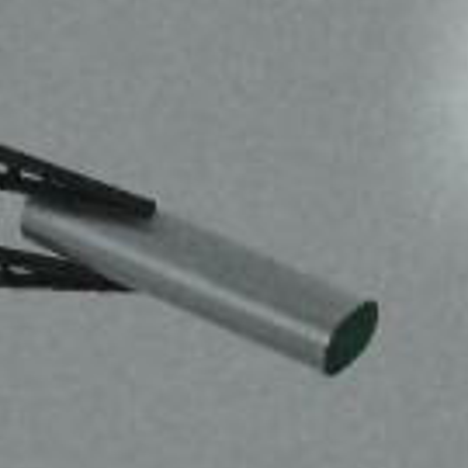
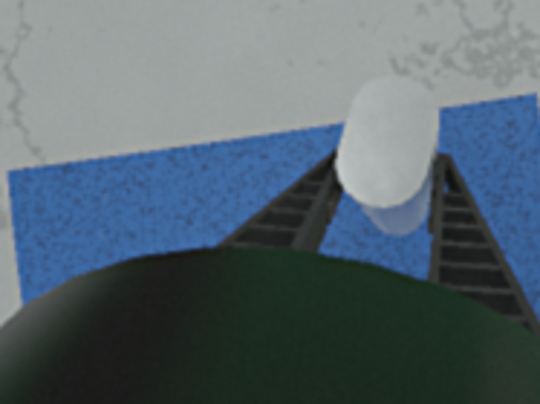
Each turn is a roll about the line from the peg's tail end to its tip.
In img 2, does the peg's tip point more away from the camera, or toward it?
away
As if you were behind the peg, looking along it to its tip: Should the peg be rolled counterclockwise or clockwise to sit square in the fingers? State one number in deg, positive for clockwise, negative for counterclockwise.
-10
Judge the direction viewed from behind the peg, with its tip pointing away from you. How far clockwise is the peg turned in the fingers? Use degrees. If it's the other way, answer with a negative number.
10
